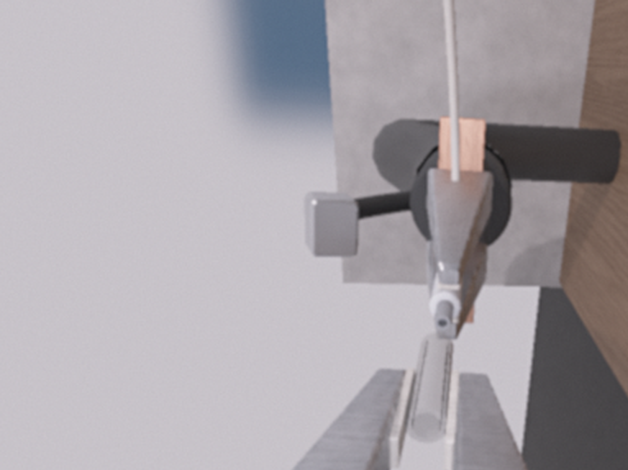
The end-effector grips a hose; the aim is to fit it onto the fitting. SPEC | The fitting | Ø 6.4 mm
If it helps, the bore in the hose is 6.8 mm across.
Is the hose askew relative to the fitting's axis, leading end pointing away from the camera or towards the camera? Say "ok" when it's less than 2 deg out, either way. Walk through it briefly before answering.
Leading end at (437, 346)
30 mm back along its center line: (429, 401)
If it were straight, that would be at (429, 399)
The difference has a component of 1.5 px away from the camera
At about 3.56 px/mm, that's 1.5 / 3.56 = 0.4 mm
Its tail end leans asin(0.4 / 30) = 1° that way, so its leading end points towards the camera
So: ok
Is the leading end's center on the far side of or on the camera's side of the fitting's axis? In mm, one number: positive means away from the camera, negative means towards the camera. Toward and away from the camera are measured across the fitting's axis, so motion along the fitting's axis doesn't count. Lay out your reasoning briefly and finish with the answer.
Leading end at (437, 346), fitting at (442, 323)
Gap along the axis ≈ 26.0 mm
Pushed straight on, it lands at (442, 313)
Its miss has a component of 9.6 px towards the camera
Scale that way ≈ 2.75 px/mm
Offset = 9.6 / 2.75 = 3.5 mm
So: -3.5
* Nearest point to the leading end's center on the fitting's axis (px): (437, 357)
